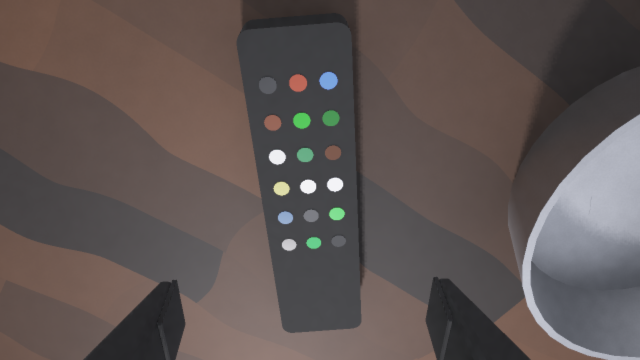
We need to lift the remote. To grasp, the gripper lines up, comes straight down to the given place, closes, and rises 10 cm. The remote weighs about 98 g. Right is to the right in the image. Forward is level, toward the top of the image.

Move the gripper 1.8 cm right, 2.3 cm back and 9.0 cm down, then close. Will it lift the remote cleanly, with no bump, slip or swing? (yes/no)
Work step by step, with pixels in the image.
Open fingertips: (270, 196) and (416, 195)
Their height above the table: 0.8 cm
Way in: a finger hits the remote at (266, 192).
Answer: no

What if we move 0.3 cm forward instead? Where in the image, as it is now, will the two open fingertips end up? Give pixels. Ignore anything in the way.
(180, 295) and (430, 292)

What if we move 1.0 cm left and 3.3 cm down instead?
(173, 232) and (377, 230)

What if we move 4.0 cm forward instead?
(155, 180) and (448, 179)

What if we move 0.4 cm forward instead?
(179, 291) and (430, 288)

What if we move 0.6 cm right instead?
(204, 301) and (450, 298)
